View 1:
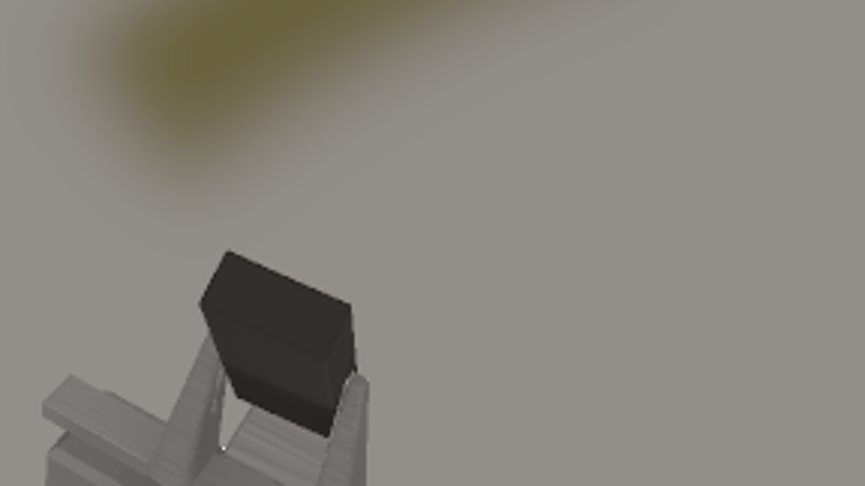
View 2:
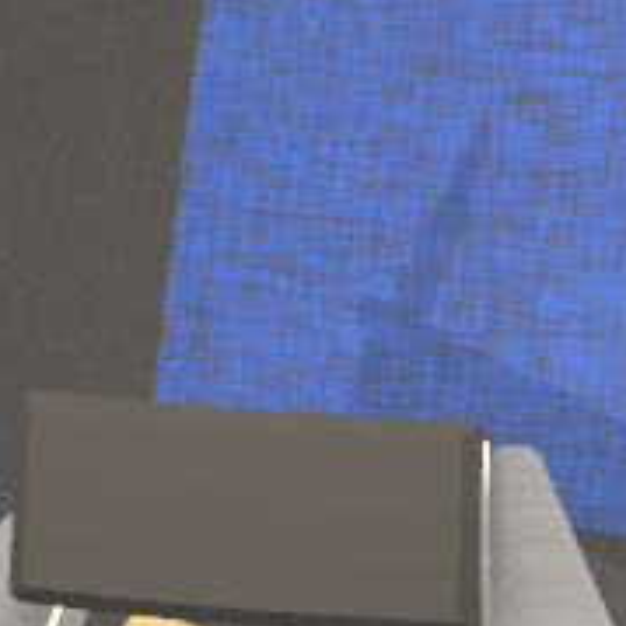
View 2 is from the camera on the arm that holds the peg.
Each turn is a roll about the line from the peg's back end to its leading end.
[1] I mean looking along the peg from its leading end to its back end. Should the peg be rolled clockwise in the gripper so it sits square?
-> yes
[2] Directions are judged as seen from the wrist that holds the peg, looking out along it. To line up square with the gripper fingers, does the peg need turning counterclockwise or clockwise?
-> counterclockwise
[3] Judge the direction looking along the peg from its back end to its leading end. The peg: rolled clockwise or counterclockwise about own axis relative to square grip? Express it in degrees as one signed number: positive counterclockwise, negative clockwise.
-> -3
